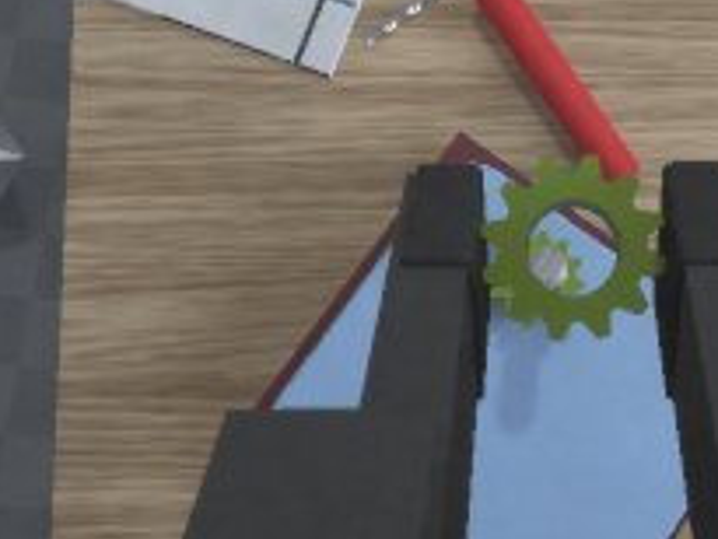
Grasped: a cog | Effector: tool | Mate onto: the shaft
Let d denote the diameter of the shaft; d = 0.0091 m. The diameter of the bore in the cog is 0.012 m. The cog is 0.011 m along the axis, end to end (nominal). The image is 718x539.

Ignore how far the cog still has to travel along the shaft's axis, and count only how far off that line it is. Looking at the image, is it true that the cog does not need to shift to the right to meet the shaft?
No
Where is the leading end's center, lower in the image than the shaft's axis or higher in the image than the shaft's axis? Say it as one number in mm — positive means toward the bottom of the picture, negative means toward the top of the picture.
3
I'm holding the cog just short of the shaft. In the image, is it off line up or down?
down
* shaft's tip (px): [547, 267]
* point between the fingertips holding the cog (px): [572, 235]
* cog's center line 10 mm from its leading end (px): [573, 247]
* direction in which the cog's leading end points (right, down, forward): [0.01, 0.10, 0.99]
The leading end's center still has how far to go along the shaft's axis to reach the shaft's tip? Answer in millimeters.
Unclear when looking along the axis: about 57 to 77 mm. A look from the side would help.
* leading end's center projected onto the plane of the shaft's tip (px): [538, 281]
